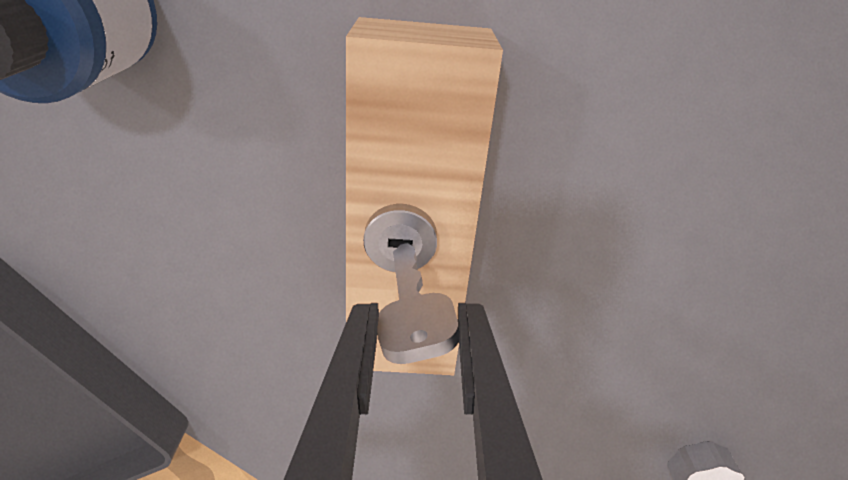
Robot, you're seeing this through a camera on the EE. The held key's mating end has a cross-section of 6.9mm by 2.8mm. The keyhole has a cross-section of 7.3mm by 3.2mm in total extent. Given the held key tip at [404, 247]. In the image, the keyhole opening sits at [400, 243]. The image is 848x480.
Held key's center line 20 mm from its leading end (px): [411, 287]
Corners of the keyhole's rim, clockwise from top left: [387, 238], [413, 239], [412, 248], [387, 247]
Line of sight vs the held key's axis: 31.6 degrees
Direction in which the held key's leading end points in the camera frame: [-0.12, -0.50, 0.86]
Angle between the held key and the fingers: 7.1 degrees
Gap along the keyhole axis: 0.3 mm
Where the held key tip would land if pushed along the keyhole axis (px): [404, 247]
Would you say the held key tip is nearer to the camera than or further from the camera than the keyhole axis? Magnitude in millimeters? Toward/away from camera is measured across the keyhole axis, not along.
1.2 mm further
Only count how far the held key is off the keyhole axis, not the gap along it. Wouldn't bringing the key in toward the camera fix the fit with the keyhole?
Yes
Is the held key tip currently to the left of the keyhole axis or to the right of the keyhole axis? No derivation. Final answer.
Right
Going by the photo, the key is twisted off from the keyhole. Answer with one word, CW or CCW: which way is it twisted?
CCW
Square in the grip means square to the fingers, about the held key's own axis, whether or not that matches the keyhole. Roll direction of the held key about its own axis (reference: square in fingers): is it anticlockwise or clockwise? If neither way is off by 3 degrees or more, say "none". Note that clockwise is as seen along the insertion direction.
Anticlockwise
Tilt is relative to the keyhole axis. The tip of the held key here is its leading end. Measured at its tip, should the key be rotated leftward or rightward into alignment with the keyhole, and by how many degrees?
Rightward, 7.0°
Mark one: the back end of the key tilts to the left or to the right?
right
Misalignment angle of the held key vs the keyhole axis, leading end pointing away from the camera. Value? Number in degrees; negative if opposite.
1.9
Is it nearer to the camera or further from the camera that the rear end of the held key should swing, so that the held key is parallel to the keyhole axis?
Further
